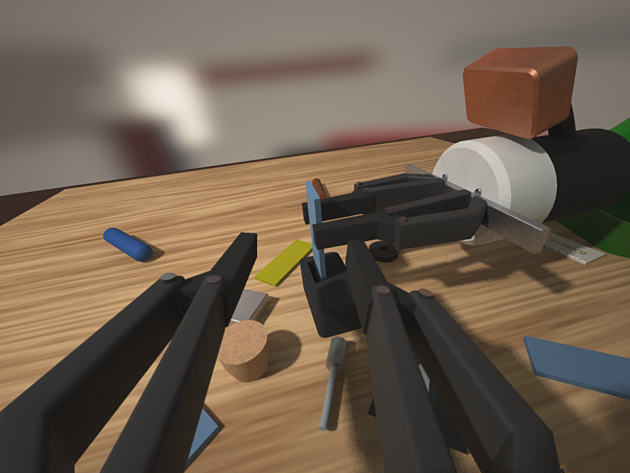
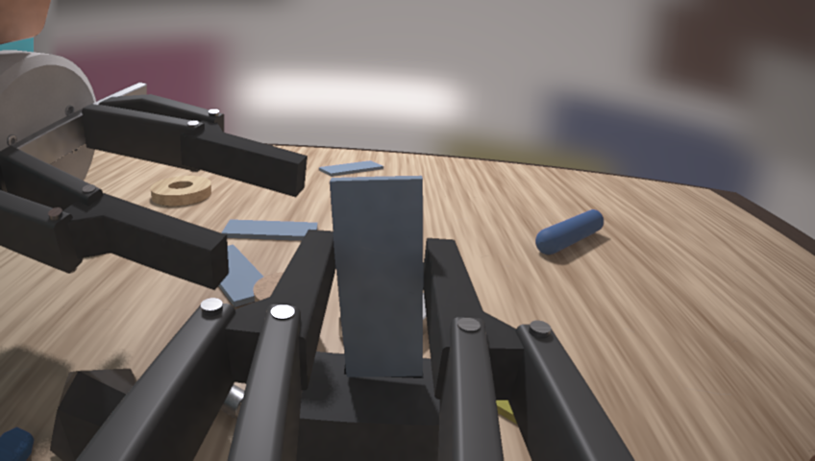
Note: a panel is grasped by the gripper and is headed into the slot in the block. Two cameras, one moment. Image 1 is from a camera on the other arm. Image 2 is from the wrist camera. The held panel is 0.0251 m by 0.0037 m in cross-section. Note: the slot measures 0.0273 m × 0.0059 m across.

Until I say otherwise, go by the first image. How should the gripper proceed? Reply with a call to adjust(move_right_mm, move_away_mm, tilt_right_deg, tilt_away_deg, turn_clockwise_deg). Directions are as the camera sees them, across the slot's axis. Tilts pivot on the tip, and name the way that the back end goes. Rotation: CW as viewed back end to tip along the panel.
adjust(-4.3, -1.0, 0, 6, -1)
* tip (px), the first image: [319, 267]
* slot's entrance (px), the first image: [314, 271]
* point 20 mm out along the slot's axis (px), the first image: [312, 250]
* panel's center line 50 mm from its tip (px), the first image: [314, 212]
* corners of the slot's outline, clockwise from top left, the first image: [306, 262], [313, 260], [322, 281], [315, 283]
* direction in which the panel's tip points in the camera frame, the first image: [0.08, 0.80, 0.60]
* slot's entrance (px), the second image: [383, 371]
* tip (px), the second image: [384, 373]
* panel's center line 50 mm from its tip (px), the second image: [378, 235]
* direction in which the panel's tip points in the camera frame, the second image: [0.02, 0.93, 0.38]
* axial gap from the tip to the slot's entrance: 3 mm
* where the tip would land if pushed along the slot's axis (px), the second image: [384, 379]
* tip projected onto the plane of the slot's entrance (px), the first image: [319, 269]

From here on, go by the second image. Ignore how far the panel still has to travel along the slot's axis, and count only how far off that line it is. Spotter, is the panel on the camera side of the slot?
Yes

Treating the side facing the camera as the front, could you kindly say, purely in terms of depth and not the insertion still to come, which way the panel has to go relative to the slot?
Toward the back
